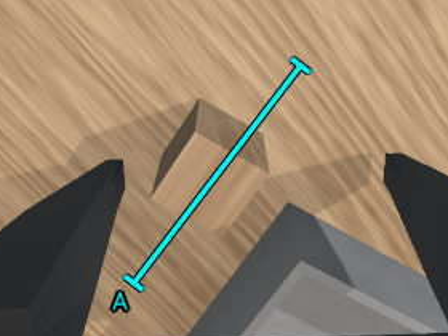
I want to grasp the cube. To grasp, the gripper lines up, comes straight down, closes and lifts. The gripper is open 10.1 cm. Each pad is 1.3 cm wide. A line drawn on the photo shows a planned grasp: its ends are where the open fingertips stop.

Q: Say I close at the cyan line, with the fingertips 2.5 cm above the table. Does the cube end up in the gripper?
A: Yes.
